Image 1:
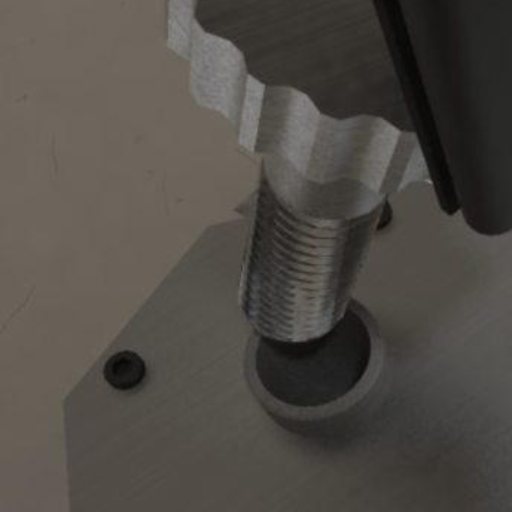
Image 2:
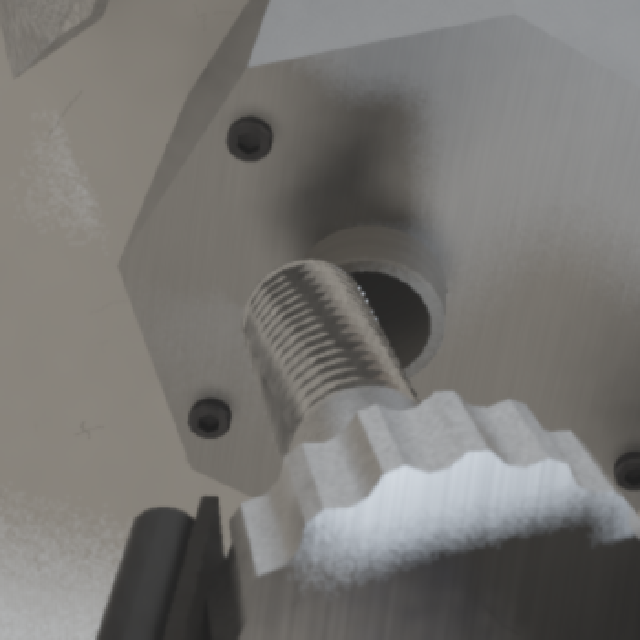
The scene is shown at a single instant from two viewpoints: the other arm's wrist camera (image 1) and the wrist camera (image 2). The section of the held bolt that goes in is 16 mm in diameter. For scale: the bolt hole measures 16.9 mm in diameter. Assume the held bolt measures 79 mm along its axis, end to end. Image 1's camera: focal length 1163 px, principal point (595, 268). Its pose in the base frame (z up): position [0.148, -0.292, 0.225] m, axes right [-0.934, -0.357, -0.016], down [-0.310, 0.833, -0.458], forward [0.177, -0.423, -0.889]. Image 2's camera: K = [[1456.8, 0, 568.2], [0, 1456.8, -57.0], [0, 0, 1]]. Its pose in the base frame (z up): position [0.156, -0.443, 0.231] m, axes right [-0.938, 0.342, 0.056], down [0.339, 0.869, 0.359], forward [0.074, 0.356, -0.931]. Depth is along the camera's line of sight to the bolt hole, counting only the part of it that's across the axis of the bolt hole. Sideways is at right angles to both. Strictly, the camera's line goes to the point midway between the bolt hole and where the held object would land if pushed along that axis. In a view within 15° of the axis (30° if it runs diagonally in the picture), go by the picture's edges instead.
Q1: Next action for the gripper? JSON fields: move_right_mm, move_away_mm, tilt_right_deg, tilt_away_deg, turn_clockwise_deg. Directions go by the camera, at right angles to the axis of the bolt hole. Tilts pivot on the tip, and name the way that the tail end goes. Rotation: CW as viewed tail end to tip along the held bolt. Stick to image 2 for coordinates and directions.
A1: {"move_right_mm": 8.4, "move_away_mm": 2.3, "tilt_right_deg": -13, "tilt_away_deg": 16, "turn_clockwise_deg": 0}
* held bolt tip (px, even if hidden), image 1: (292, 296)
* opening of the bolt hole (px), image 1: (313, 352)
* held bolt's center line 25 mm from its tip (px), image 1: (314, 219)
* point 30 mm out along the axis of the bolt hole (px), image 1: (257, 257)
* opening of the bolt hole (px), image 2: (366, 325)
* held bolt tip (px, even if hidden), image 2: (303, 315)
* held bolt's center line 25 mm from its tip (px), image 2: (336, 396)
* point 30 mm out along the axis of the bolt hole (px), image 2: (347, 486)
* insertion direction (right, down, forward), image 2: [-0.06, -0.36, 0.93]
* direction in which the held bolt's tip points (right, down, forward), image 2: [-0.32, -0.13, 0.94]
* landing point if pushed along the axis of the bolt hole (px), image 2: (305, 303)
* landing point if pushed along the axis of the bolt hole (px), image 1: (297, 303)

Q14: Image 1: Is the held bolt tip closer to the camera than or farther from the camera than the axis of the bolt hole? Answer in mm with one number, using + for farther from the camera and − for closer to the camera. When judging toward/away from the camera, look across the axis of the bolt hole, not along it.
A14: 9

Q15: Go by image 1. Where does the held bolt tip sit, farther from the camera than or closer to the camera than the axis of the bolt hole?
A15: farther
